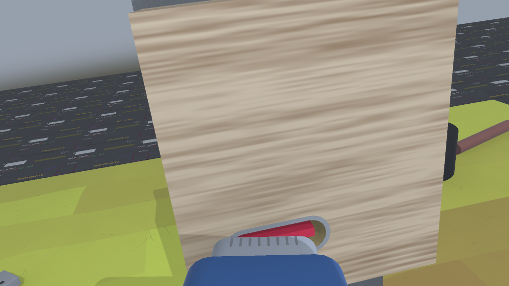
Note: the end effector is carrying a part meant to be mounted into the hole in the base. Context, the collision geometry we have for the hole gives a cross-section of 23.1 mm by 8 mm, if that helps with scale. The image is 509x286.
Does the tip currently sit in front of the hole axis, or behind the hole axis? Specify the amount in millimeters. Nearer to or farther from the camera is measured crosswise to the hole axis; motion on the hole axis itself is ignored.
2 mm in front
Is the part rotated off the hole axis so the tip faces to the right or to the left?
Right
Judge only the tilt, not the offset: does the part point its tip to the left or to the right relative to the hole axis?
Right
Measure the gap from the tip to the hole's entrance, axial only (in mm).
4
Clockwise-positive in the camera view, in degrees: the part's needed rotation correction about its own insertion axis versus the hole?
-5°
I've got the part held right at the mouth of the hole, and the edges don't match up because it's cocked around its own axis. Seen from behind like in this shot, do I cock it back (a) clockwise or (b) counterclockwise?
b
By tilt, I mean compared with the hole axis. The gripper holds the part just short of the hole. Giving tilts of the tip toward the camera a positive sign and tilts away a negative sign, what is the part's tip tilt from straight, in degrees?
-10°
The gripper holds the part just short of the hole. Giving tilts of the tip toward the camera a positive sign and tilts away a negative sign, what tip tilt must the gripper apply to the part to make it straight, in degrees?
+10°
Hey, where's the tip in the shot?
[264, 251]
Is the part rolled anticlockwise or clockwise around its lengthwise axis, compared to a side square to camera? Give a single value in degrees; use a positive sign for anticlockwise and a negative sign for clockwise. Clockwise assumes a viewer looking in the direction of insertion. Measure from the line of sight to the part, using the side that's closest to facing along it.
1
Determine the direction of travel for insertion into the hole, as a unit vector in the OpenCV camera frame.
[-0.19, -0.35, 0.92]
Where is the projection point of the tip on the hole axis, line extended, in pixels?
[282, 251]
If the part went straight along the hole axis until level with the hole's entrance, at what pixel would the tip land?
[260, 241]
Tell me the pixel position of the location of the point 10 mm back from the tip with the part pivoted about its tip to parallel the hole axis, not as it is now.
[275, 283]
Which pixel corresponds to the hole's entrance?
[278, 241]
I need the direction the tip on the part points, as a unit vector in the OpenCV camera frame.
[0.02, -0.25, 0.97]
